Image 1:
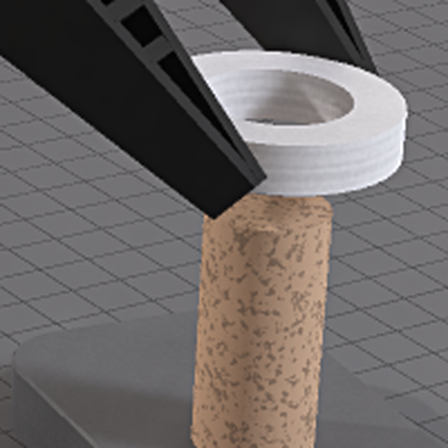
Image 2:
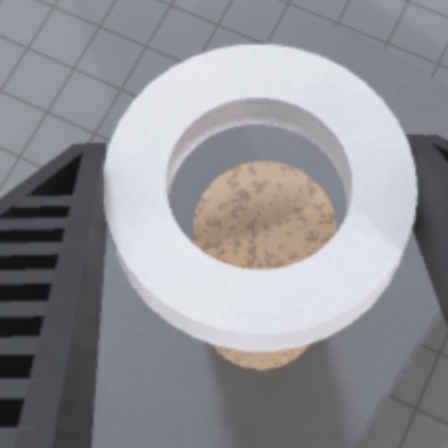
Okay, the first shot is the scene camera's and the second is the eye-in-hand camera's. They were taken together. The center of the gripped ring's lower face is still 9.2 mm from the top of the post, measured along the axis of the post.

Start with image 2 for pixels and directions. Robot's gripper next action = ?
It's lined up and straight, so guide it straight on.
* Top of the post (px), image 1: (268, 206)
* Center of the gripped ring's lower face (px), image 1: (273, 147)
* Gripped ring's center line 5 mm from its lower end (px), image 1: (275, 116)
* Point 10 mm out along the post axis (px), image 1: (272, 144)
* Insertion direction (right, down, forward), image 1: [-0.10, 0.84, 0.54]
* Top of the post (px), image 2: (264, 226)
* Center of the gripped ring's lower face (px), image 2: (257, 204)
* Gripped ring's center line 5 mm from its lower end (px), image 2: (258, 190)
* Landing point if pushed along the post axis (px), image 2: (256, 229)
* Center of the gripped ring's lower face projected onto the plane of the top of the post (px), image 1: (269, 203)
